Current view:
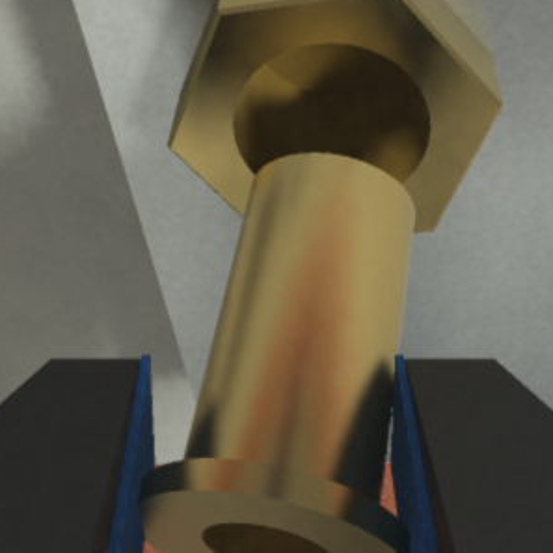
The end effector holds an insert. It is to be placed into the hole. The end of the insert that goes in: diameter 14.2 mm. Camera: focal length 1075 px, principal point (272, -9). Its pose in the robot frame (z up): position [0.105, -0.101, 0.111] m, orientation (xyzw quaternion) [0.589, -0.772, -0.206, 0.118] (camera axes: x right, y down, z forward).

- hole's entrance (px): (331, 128)
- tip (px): (332, 204)
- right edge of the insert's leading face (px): (414, 216)
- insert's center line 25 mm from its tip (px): (276, 503)
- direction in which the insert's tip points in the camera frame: [0.19, -0.69, 0.69]
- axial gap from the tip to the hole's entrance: 6 mm
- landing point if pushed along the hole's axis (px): (332, 164)
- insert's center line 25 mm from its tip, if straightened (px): (327, 448)
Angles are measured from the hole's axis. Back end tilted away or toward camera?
away
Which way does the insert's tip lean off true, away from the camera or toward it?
Toward
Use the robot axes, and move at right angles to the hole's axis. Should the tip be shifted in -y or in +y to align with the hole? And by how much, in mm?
-y, 1 mm
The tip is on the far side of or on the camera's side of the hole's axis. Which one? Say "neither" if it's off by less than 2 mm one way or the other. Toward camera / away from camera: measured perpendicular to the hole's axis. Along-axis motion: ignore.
far side
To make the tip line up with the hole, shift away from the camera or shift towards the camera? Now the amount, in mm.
towards, 4 mm
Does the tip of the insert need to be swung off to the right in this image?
No.
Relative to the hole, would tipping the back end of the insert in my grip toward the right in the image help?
Yes
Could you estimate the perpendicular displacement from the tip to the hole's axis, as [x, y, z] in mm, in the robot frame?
[3.8, -0.9, 0.0]
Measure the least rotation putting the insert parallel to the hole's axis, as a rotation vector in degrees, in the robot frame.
[12, 14, 0]
